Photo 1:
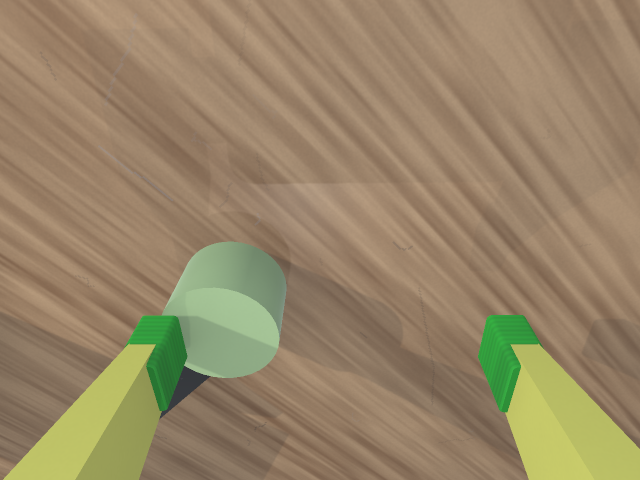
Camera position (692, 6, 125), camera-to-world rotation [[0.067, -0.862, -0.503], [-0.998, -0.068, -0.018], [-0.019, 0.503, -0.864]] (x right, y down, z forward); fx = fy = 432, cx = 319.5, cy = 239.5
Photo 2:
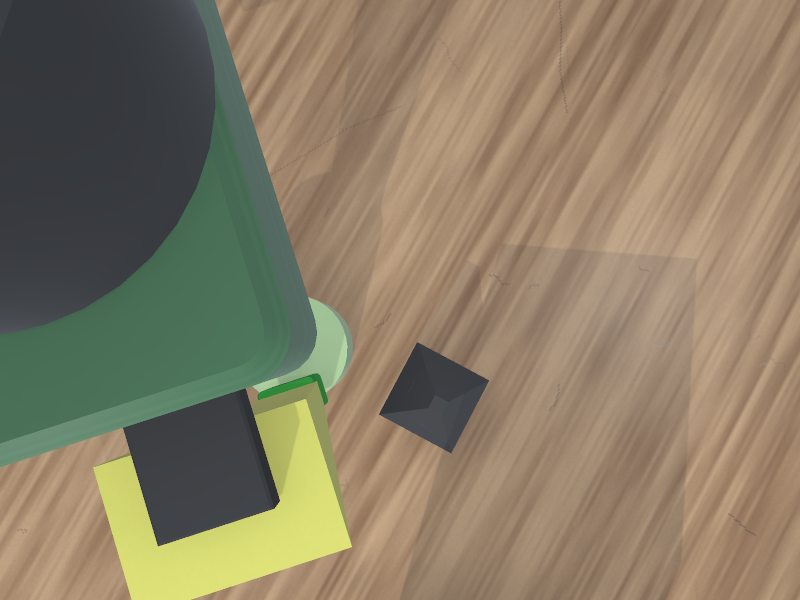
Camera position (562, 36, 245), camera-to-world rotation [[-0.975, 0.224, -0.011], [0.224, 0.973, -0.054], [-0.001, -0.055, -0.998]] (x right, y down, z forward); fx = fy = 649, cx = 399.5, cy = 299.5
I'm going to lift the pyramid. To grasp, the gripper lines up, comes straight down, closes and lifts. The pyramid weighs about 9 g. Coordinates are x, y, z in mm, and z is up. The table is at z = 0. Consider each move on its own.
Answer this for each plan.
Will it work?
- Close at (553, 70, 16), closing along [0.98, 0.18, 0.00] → No
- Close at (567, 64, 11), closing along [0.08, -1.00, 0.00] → No
